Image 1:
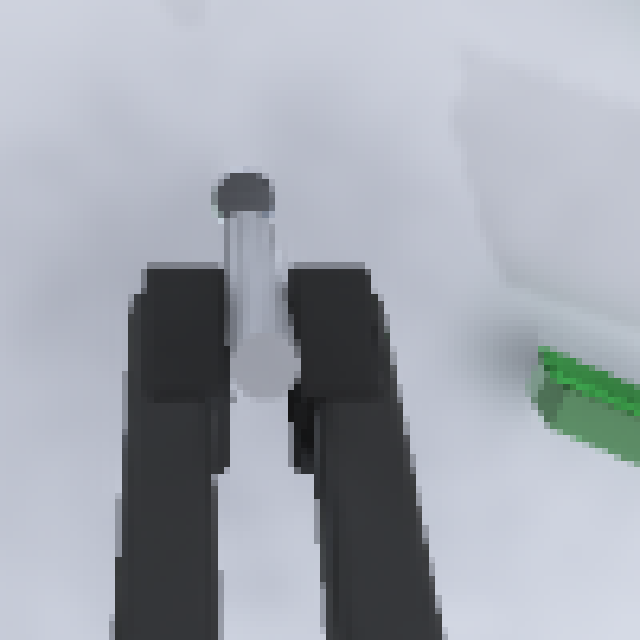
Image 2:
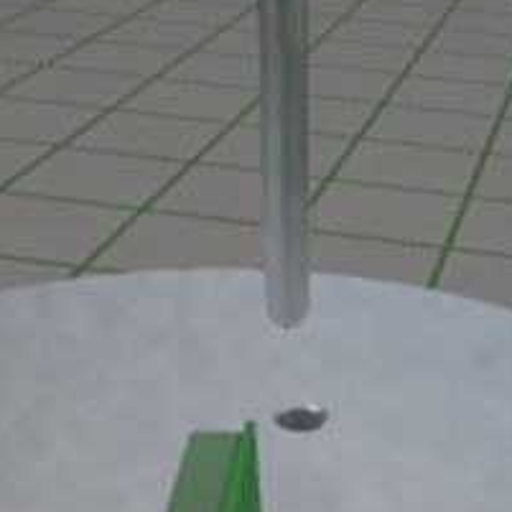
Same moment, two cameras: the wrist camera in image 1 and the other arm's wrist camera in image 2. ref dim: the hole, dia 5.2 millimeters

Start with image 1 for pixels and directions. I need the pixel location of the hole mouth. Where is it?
(243, 200)

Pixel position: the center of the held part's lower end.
(247, 231)

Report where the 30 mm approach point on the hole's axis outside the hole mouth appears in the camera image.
(256, 239)

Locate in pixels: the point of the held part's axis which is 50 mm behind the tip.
(260, 333)

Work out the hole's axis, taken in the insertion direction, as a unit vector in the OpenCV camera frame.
[0.01, -0.13, 0.99]

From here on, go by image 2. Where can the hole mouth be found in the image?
(300, 417)

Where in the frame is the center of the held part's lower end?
(287, 326)

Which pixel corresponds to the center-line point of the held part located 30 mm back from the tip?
(283, 14)

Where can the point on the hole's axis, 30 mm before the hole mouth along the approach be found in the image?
(306, 137)

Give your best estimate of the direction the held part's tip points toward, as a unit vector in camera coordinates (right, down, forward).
[-0.04, 0.84, 0.54]

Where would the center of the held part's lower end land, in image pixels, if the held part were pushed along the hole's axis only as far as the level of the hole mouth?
(286, 419)

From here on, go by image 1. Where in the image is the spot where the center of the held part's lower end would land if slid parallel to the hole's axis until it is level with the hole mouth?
(243, 217)

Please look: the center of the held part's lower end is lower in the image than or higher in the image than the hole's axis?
Lower

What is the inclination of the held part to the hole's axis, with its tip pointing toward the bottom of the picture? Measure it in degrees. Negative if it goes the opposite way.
-1

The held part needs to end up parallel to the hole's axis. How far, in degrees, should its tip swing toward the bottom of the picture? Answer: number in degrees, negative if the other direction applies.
1

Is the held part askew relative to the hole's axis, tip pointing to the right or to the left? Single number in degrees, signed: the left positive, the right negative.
-1
